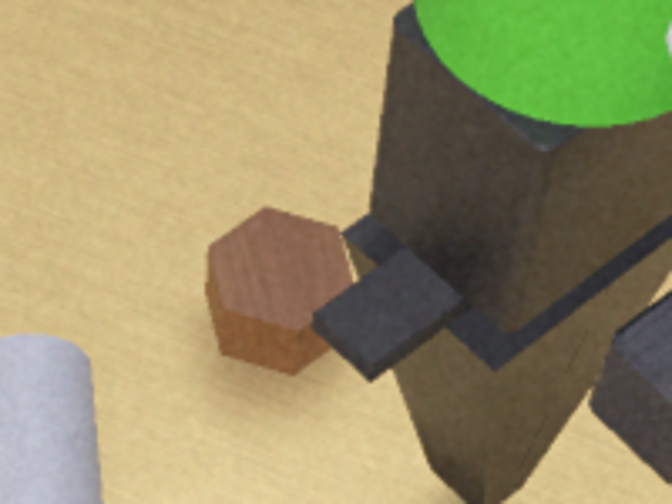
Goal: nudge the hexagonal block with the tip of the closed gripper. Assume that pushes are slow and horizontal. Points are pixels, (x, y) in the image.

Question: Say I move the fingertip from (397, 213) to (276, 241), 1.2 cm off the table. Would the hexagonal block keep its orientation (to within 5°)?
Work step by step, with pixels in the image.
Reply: In the image, it goes mostly left.
The center of mass is at (279, 290). Projected to the push's height, it's at (280, 283).
The push's line passes above the center of mass.
Pushing left, above the center of mass, turns it counterclockwise.
Answer: No
